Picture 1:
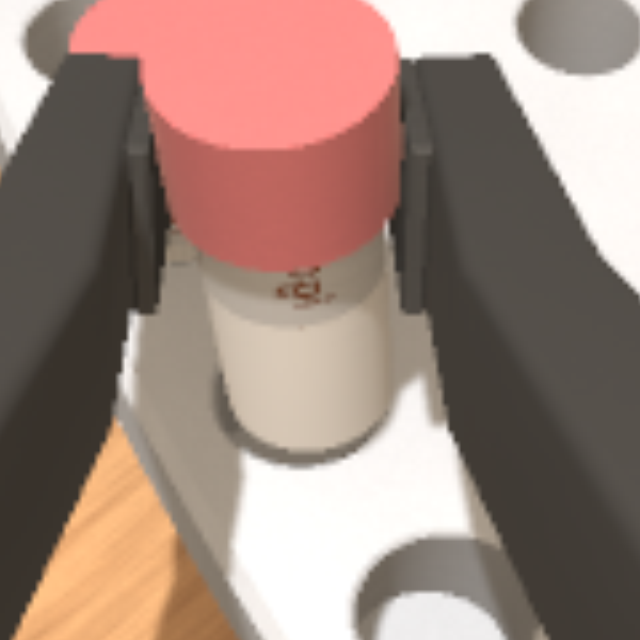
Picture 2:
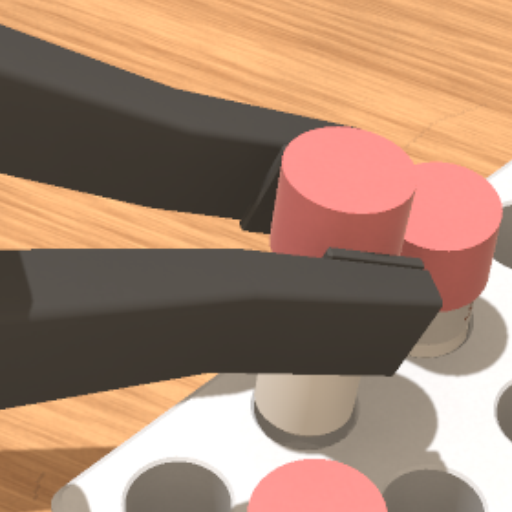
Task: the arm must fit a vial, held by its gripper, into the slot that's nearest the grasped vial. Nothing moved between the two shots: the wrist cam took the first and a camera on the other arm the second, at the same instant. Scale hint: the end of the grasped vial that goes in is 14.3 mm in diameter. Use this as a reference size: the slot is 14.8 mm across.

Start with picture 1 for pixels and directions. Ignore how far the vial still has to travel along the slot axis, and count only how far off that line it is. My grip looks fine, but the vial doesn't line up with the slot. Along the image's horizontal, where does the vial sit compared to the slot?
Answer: To the right of it.

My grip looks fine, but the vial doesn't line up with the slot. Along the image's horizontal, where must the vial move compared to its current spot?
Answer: To the left of it.

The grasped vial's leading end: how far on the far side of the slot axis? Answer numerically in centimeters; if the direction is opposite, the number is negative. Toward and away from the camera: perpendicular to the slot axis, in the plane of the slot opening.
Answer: -0.07

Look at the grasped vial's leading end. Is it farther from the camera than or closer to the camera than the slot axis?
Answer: closer

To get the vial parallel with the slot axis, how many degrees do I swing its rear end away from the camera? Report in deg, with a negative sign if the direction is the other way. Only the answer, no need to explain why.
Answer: -6

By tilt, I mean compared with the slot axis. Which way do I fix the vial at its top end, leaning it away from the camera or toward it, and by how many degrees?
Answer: Toward the camera, 6°

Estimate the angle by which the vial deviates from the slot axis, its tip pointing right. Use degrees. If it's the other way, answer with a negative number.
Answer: +5

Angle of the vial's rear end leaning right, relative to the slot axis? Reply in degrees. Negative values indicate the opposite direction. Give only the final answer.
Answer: -5
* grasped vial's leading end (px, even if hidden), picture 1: (310, 389)
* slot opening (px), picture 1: (299, 392)
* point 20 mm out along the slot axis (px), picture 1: (302, 285)
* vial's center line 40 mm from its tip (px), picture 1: (272, 81)
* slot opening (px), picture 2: (305, 406)
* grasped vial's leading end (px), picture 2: (303, 403)
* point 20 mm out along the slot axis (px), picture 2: (313, 315)
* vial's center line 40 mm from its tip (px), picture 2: (347, 182)
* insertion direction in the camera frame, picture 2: [-0.04, 0.57, 0.82]
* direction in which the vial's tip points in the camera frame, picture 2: [-0.12, 0.65, 0.75]
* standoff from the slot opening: 0.20 cm
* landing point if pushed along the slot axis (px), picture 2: (302, 412)
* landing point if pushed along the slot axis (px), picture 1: (310, 398)
